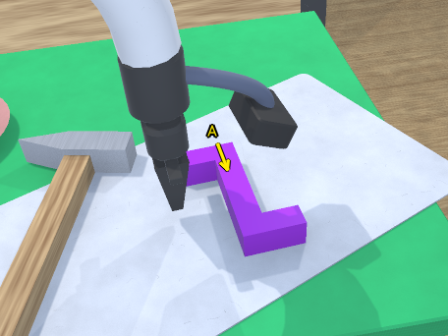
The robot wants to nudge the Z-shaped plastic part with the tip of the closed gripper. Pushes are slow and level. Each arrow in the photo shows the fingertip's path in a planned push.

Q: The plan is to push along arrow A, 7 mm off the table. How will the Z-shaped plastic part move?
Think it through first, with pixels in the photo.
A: The push goes from (217, 144) to (227, 169).
In the photo, it goes mostly down.
The center of mass is at (238, 195). Projected to the push's height, it's at (238, 200).
The push's line passes through the center of mass.
Pushing down, through the center of mass, slides it with almost no turn.
Answer: It slides along with almost no turn.
